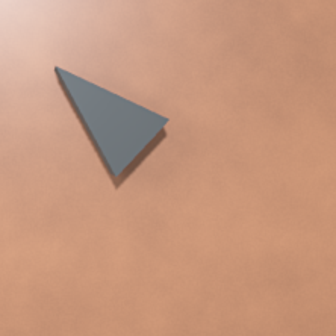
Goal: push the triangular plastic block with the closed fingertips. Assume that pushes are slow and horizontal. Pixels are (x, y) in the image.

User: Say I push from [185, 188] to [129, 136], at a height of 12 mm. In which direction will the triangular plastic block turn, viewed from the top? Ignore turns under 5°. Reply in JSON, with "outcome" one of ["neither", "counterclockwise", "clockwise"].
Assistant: {"outcome": "neither"}
